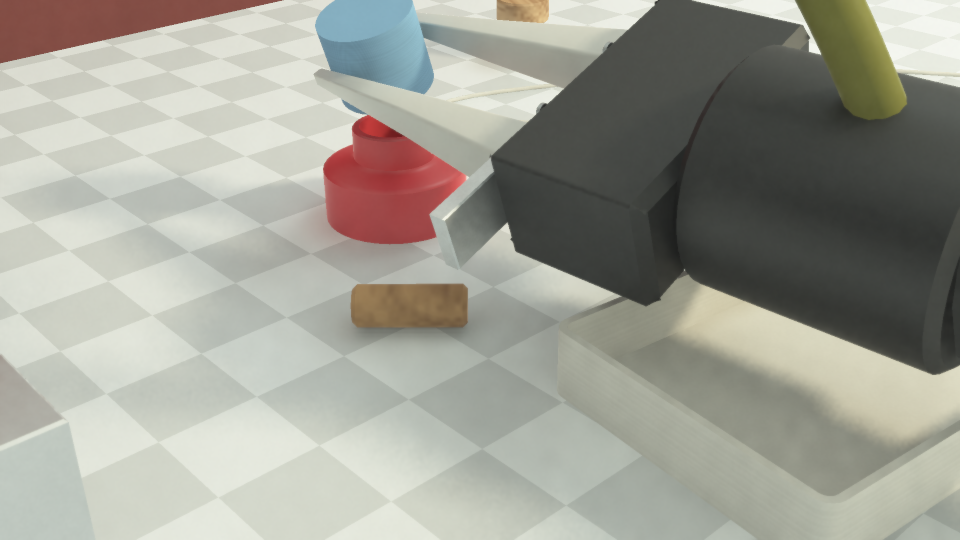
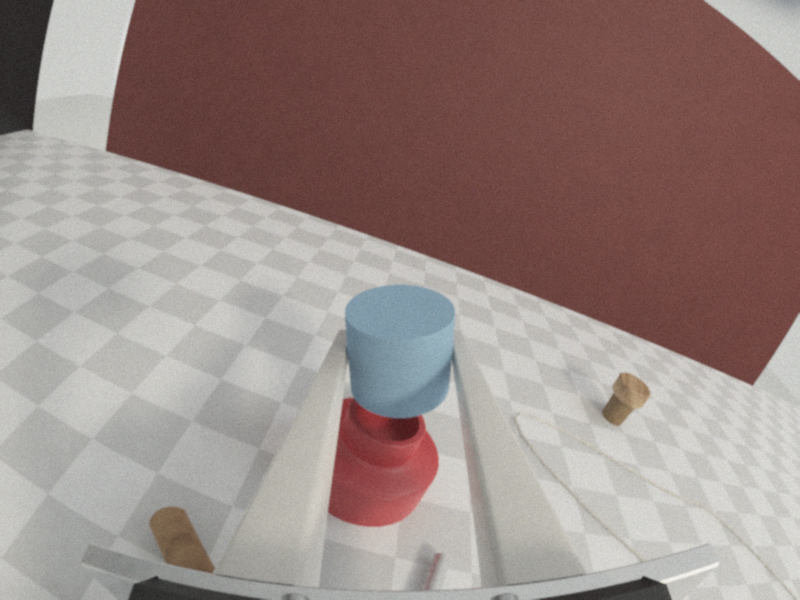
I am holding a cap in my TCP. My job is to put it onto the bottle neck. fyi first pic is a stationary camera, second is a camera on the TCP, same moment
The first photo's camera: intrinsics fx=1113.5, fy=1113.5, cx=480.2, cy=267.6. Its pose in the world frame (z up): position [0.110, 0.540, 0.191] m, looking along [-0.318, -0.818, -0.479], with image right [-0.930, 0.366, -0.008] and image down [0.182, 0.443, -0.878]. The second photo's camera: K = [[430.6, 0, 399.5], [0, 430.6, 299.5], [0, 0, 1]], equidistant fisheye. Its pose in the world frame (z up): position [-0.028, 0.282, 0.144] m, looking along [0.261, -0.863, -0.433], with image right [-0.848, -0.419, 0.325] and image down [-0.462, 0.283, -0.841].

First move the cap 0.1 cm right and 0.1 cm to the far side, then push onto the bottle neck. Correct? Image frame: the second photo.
Not yet. That move goes the wrong way. Swing the cap's rear end 18.0° right and 5.9° to the far side, pivoting on its bottom. Shift the cap 0.1 cm right and 0.1 cm to the near side. Then slide it straight on.
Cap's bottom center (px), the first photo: (387, 86)
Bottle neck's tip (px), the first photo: (392, 124)
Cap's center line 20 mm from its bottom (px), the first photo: (372, 40)
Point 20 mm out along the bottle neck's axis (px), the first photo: (390, 74)
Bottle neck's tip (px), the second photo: (388, 416)
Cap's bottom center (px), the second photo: (399, 384)
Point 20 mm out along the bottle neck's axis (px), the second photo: (405, 377)
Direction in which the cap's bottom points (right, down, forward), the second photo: [0.00, 0.88, 0.47]
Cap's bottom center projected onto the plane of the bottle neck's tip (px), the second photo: (386, 413)
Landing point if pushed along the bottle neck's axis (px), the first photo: (389, 124)
